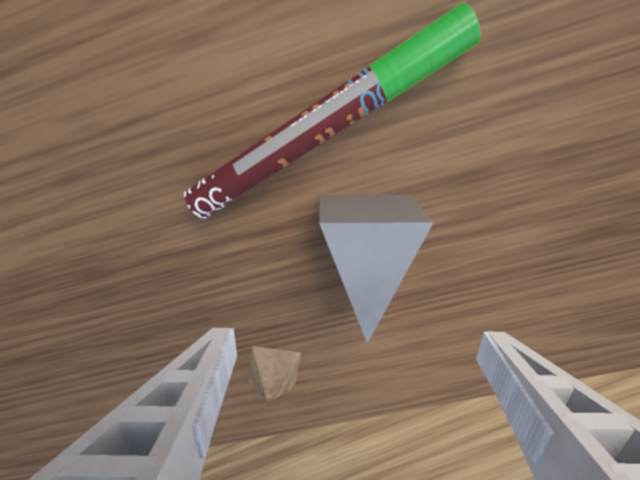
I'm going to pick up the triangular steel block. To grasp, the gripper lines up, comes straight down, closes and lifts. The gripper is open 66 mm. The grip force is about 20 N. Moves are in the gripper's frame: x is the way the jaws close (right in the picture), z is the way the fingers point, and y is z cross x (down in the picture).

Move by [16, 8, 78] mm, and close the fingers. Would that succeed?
Yes

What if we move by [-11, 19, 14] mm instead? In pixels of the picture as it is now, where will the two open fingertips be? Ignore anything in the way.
[217, 353] and [414, 356]

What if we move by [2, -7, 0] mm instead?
[238, 322] and [491, 325]

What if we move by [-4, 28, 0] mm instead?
[231, 411] and [446, 414]
